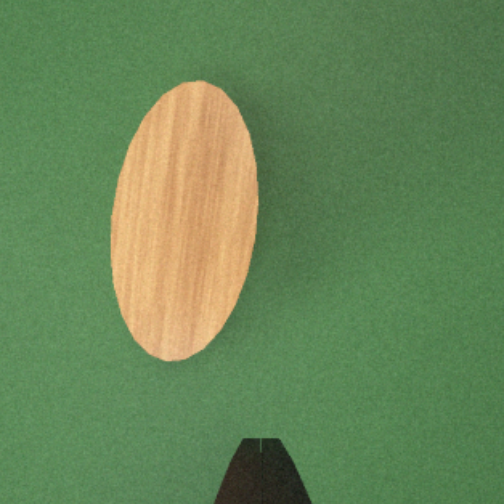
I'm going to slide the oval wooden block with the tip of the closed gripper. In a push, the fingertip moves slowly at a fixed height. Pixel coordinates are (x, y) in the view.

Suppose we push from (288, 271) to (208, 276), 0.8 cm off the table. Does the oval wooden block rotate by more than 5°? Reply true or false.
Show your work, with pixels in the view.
In the view, it goes mostly left.
The center of mass is at (188, 227).
The push's line passes below the center of mass.
Pushing left, below the center of mass, turns it clockwise.
Answer: true
